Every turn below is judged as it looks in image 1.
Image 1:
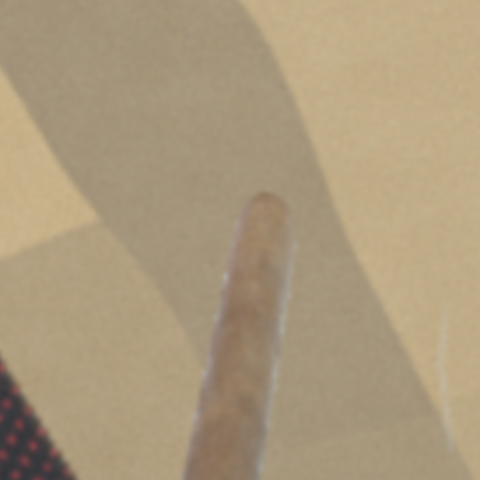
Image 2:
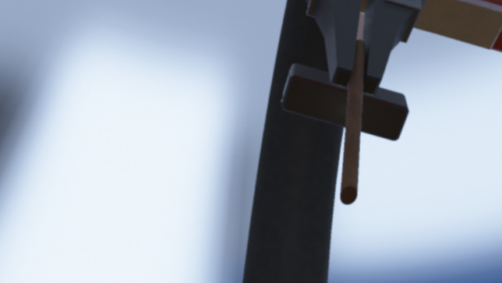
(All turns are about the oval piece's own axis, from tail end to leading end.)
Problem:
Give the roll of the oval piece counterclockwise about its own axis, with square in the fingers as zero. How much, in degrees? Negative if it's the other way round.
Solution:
-5
